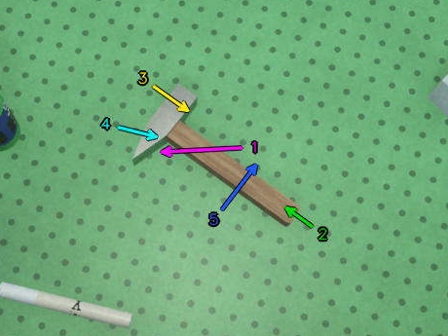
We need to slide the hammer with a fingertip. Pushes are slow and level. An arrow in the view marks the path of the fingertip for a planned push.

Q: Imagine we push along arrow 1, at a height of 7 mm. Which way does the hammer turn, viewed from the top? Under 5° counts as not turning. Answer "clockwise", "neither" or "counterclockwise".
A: clockwise
